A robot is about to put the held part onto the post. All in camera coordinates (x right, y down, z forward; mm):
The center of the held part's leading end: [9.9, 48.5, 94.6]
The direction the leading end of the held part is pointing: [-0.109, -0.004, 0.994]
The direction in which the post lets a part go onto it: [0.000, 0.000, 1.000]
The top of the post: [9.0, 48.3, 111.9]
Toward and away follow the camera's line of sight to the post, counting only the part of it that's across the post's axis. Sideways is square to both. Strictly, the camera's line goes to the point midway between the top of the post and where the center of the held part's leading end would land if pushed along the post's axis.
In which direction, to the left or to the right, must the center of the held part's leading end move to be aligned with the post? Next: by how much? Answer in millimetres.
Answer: 0.8 mm left
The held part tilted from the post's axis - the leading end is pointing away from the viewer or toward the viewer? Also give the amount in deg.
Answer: 1° toward
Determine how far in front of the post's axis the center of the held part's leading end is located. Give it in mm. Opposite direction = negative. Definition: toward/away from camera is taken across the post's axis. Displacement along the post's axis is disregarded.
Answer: -0.3
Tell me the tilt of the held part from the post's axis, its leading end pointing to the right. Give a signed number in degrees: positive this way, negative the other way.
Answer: -6
